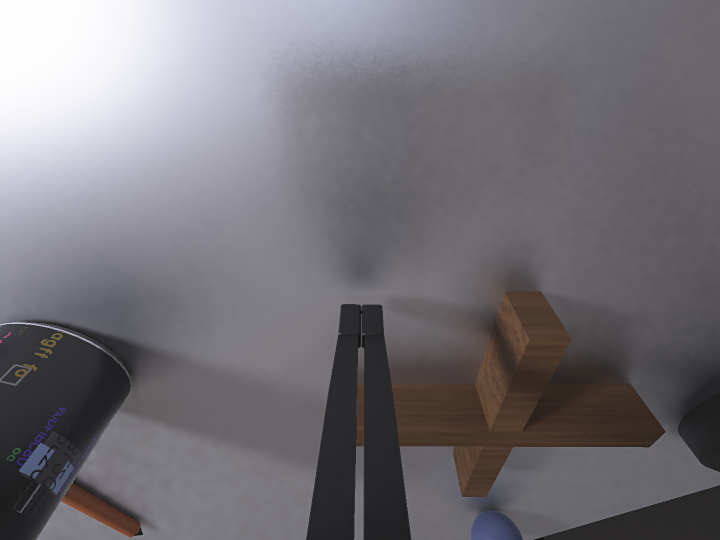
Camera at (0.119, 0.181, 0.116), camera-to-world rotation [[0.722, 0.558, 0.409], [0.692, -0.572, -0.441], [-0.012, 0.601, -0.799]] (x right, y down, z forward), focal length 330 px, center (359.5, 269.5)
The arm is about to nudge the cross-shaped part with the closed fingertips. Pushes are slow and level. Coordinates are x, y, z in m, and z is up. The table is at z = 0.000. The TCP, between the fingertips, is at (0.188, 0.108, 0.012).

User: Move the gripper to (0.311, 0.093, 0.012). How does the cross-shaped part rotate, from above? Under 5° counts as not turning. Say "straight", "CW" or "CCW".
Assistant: CCW

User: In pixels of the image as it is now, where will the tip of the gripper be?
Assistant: (489, 426)

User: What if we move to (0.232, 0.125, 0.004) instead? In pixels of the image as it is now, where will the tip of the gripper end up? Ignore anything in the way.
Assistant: (451, 327)

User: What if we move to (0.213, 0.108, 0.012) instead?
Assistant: (400, 338)

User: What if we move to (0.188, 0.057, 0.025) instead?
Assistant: (286, 385)

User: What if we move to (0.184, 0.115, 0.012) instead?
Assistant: (365, 296)

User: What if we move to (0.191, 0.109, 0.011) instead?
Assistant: (367, 311)
